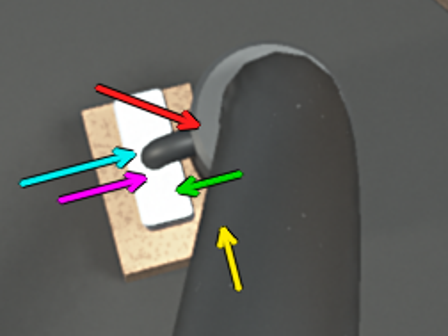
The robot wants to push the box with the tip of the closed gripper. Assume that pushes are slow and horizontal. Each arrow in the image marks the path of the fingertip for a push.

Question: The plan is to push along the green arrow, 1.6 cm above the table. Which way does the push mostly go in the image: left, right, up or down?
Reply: left

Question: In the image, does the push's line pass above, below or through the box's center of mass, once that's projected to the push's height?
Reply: Through it

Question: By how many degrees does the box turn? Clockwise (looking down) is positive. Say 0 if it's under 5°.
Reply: 0
